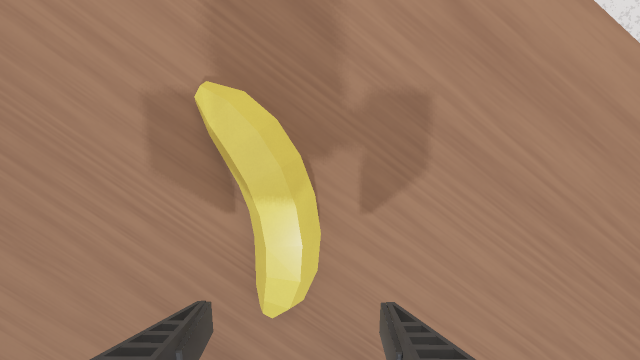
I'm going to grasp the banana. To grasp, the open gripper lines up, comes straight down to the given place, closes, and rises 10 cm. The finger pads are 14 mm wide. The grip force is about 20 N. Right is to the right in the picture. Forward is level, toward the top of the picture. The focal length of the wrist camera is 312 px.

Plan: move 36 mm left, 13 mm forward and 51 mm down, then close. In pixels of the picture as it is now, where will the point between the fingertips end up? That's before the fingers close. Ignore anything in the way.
(238, 236)

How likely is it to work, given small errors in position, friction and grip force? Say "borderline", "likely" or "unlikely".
unlikely
